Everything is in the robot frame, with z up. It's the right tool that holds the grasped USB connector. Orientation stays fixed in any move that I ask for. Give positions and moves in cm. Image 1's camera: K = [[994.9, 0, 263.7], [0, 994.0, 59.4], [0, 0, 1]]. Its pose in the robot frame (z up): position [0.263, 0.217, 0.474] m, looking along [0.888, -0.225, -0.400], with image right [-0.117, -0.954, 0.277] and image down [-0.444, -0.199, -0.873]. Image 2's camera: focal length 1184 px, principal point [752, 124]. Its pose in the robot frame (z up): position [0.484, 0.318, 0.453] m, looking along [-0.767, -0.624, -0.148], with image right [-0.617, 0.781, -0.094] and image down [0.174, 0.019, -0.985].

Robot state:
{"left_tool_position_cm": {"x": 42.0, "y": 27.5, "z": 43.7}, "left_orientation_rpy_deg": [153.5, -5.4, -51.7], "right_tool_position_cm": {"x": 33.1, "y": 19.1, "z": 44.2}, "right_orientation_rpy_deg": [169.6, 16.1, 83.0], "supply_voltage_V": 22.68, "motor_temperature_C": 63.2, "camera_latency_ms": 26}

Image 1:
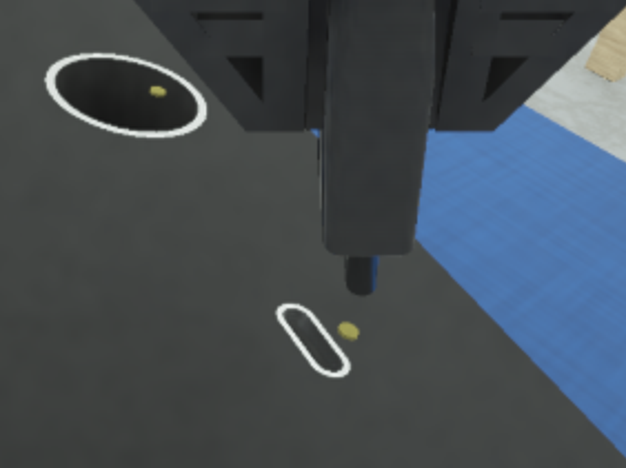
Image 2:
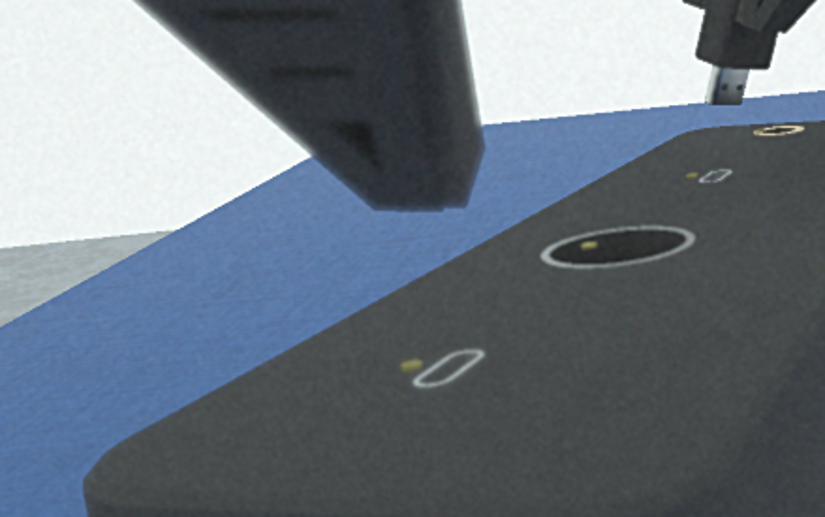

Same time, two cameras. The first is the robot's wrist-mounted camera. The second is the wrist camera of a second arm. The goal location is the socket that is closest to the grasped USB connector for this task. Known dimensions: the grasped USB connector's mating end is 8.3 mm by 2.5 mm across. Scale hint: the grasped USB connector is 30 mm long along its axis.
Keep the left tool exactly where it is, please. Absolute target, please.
{"x": 42.0, "y": 27.5, "z": 43.7}
